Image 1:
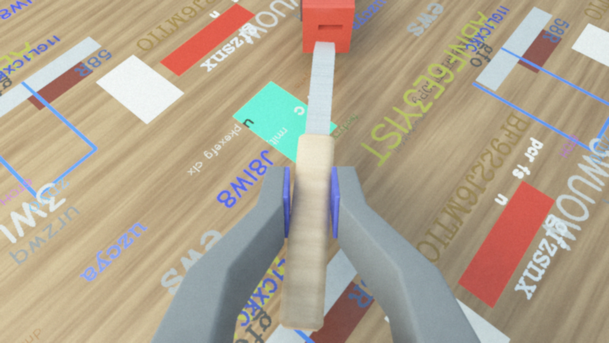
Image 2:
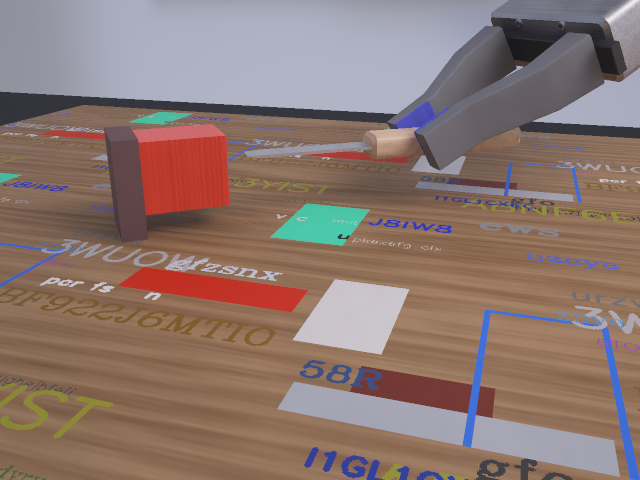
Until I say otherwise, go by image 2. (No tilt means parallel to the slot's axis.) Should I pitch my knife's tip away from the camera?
No.
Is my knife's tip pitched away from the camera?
Yes.
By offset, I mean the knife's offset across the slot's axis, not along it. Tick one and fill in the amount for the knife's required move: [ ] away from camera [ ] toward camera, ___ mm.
Away from camera, 3 mm
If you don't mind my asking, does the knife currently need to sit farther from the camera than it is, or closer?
farther
